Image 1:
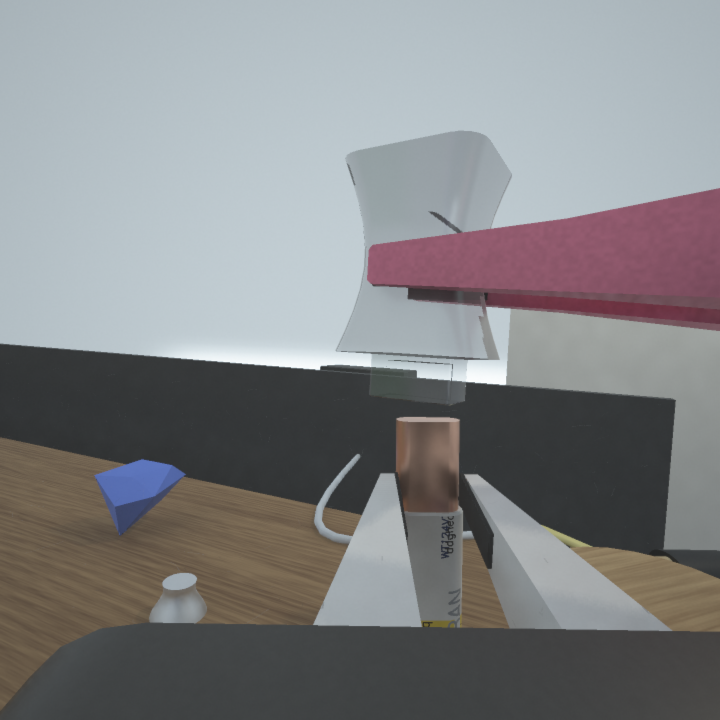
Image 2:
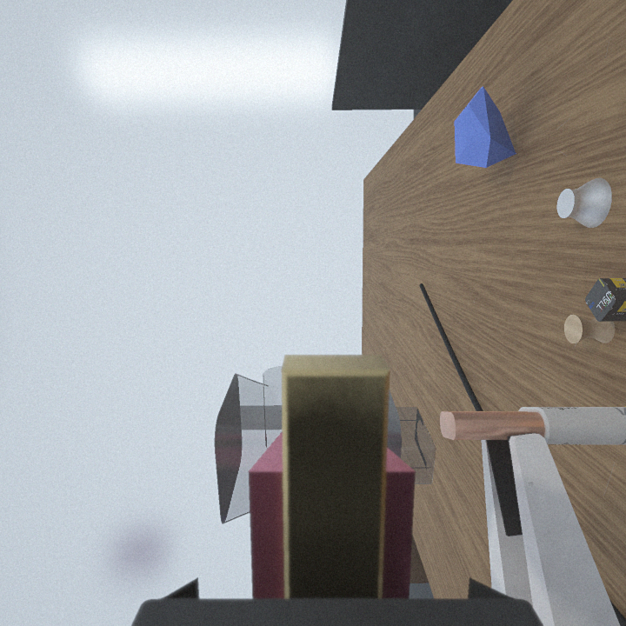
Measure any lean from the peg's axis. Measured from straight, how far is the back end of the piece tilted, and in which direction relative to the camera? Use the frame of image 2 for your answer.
3°, toward the camera
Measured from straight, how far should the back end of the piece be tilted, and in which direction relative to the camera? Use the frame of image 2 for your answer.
3°, away from the camera
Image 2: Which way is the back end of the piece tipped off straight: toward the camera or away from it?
The back end is tipped toward the camera.
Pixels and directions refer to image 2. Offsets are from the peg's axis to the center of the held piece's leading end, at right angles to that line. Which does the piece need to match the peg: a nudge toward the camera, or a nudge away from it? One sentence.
It needs a nudge toward the camera.
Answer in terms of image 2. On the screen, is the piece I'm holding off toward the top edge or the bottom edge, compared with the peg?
bottom
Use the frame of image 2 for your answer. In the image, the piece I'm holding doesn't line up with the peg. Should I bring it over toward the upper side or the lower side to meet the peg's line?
upper
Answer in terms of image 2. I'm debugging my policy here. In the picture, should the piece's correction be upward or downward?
Upward
